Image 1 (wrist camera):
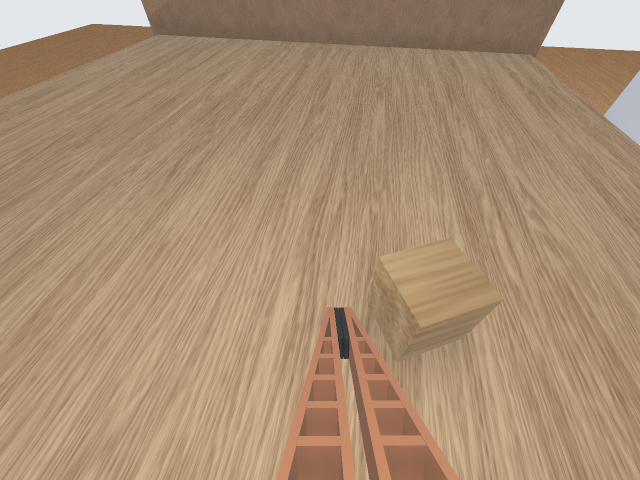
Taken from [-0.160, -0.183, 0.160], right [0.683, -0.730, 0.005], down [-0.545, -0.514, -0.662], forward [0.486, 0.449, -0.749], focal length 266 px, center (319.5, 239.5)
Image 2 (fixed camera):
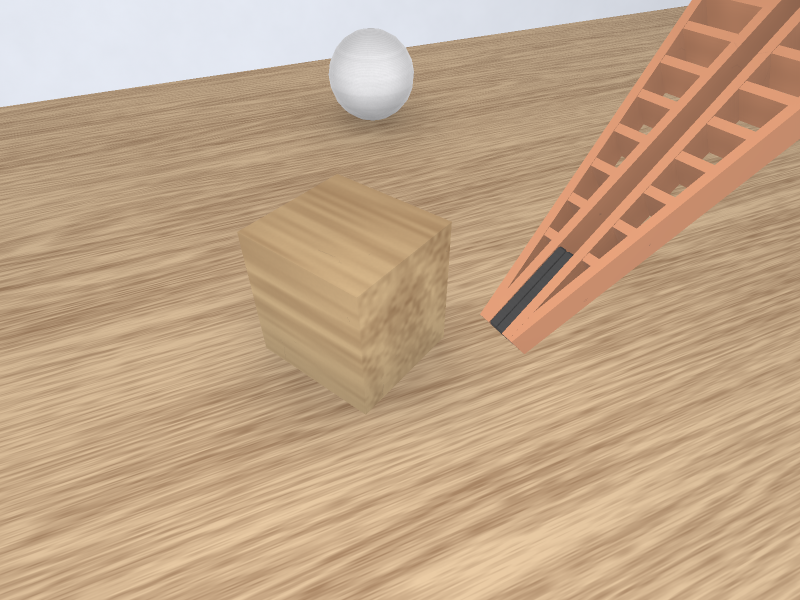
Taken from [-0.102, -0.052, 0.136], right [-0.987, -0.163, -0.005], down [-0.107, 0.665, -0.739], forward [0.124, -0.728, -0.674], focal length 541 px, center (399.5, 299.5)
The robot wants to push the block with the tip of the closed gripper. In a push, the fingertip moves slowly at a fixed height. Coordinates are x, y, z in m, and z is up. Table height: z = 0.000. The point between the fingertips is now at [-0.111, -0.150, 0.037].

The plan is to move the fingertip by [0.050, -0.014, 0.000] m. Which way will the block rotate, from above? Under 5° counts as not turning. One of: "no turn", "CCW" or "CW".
CW

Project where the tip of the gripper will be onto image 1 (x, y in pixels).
[416, 271]

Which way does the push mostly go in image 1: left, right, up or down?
right

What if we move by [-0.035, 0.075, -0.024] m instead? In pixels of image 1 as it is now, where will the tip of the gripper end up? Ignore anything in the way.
[207, 294]

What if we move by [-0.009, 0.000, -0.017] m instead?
[325, 342]
